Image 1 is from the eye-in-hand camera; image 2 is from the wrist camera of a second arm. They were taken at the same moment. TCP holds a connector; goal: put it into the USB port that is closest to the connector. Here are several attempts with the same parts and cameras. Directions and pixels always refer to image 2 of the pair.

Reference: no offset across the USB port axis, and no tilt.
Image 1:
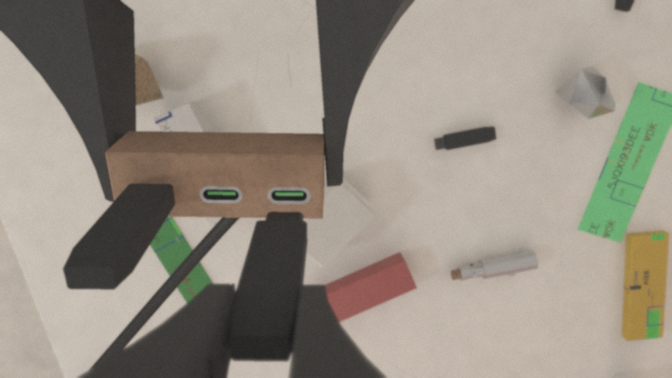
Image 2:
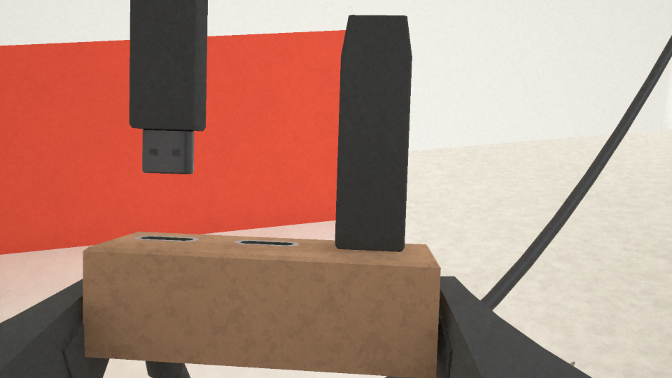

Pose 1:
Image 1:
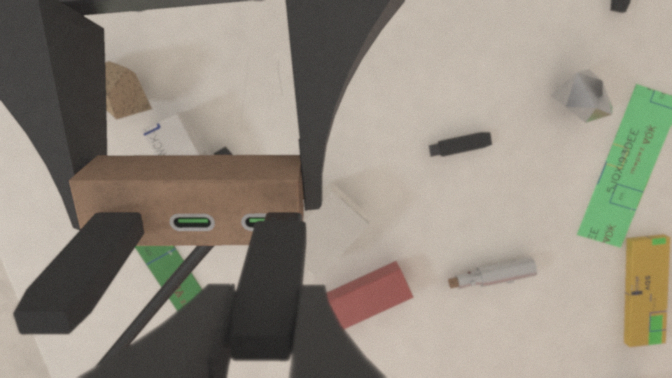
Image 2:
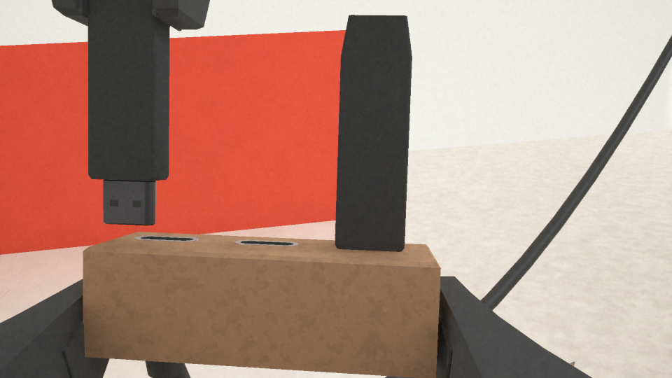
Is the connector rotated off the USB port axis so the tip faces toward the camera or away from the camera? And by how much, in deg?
0 degrees
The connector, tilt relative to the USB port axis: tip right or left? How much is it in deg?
0 degrees
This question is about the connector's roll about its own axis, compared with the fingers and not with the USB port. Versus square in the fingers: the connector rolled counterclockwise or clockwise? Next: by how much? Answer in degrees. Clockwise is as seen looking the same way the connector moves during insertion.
0 degrees
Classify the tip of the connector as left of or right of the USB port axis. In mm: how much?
Left, 5.6 mm
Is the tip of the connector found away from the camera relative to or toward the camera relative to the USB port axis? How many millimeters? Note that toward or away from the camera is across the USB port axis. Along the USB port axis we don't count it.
Toward, 0.5 mm
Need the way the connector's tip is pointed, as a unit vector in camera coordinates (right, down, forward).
[-0.03, 1.00, 0.06]

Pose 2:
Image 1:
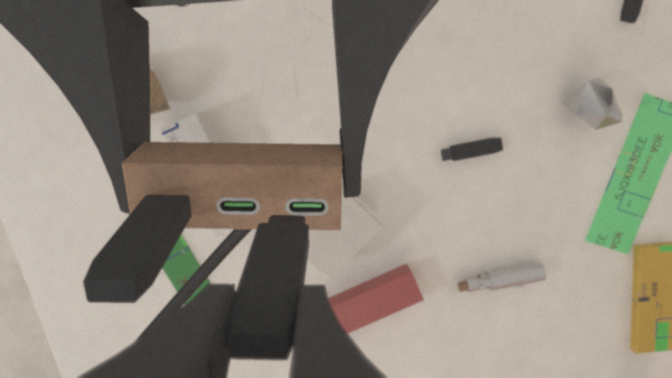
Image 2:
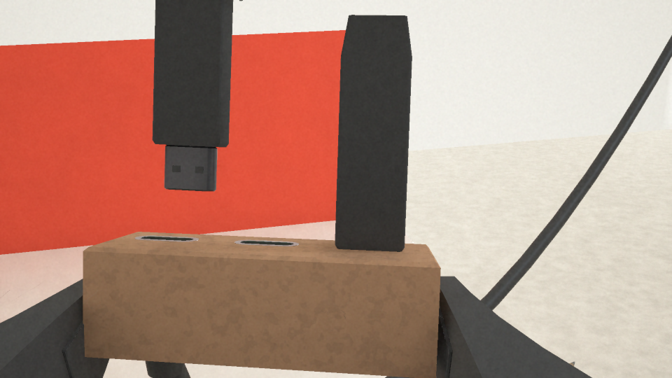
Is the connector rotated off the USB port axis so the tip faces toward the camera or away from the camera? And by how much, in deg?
Away, 1 degree
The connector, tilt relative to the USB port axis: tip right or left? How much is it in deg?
Left, 1 degree
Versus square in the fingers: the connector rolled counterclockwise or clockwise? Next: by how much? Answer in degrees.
0 degrees
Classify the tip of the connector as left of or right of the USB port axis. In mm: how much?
Right, 3.4 mm
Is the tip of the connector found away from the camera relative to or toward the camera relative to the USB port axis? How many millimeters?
Toward, 2.1 mm
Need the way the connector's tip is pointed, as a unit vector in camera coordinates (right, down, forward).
[-0.05, 1.00, 0.07]

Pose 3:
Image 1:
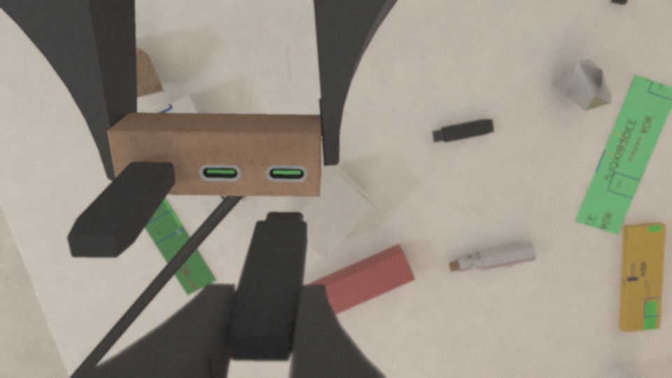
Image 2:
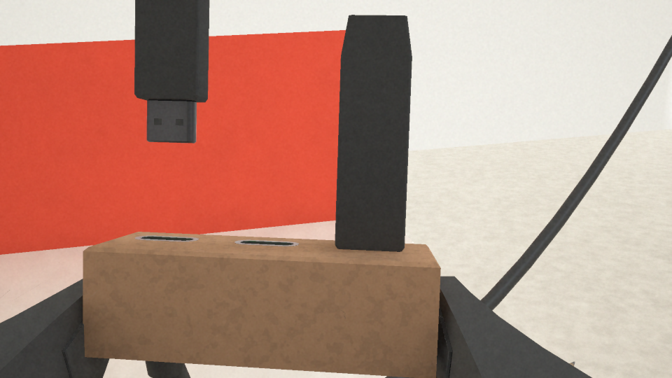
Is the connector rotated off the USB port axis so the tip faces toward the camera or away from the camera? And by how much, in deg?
0 degrees
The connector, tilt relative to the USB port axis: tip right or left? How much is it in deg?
0 degrees
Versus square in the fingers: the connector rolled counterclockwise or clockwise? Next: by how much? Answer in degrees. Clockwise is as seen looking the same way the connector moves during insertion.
0 degrees
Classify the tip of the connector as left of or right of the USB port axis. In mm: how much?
Right, 0.5 mm
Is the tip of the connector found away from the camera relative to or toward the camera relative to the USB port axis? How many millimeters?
Away, 3.7 mm
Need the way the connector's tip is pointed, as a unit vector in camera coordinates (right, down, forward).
[-0.03, 1.00, 0.06]

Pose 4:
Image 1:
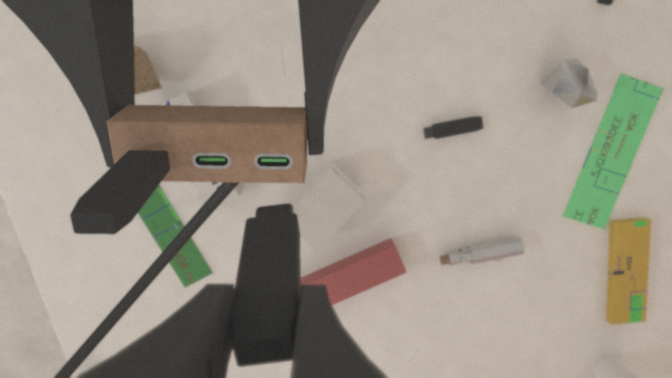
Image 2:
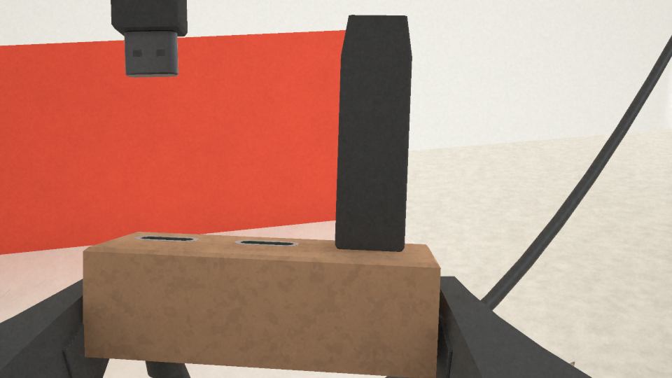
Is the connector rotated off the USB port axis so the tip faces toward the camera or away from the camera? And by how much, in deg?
Toward, 5 degrees
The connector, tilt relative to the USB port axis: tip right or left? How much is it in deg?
Right, 2 degrees
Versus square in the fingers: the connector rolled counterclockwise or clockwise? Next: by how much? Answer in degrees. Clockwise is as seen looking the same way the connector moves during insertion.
Counterclockwise, 6 degrees
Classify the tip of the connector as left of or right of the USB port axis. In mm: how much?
Left, 2.6 mm
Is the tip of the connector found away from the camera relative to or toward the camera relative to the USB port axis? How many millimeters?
Away, 1.9 mm
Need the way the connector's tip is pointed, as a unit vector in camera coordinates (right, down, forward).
[0.03, 1.00, 0.00]

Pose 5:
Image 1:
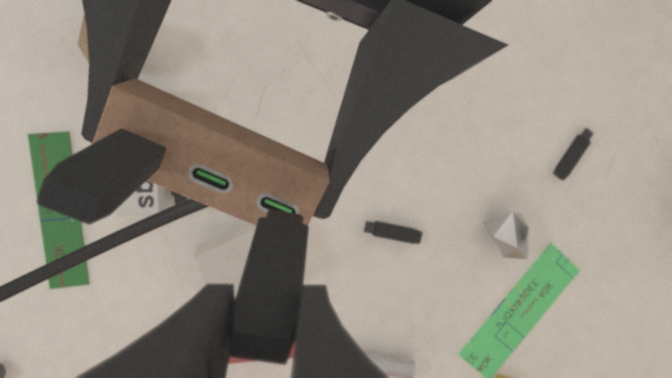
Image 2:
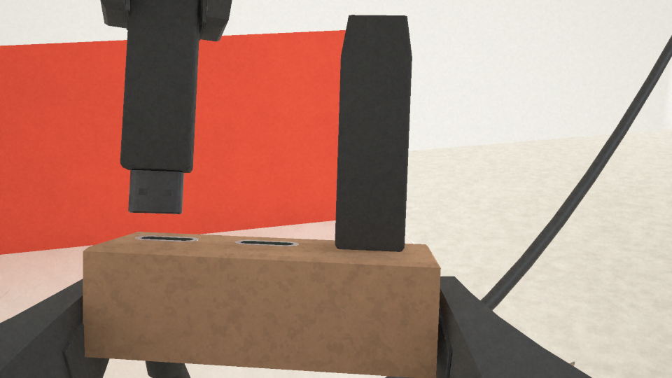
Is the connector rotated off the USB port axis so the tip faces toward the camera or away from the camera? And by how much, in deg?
Toward, 7 degrees
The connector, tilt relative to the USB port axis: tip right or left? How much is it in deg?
Left, 2 degrees
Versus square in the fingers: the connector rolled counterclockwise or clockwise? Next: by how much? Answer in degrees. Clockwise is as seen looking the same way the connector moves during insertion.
Clockwise, 10 degrees
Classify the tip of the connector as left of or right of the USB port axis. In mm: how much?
Left, 1.8 mm
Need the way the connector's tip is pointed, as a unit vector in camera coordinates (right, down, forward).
[-0.03, 1.00, -0.07]
